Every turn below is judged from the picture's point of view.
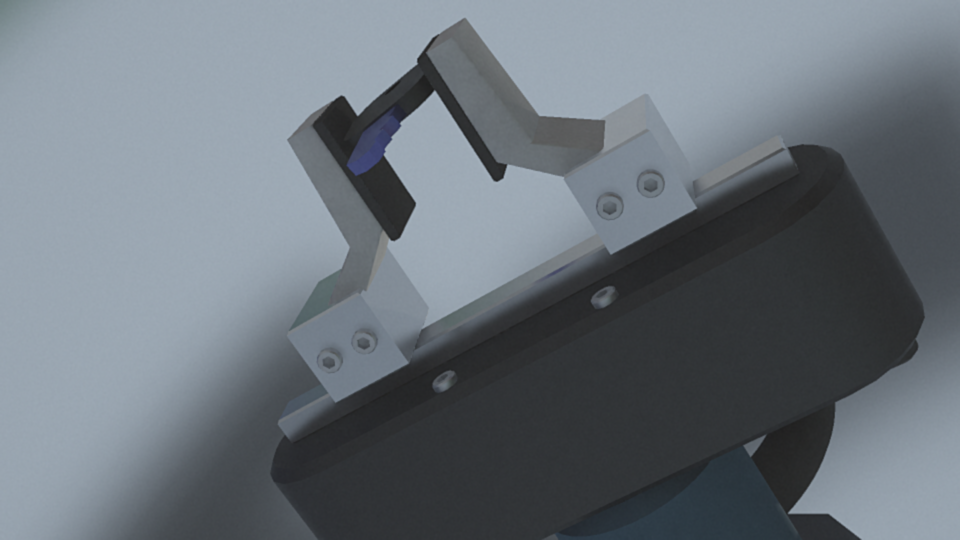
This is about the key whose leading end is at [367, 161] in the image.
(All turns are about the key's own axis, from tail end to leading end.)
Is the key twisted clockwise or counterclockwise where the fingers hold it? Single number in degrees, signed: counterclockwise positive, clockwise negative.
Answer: +8
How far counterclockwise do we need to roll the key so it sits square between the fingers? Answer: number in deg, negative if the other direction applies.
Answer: -8
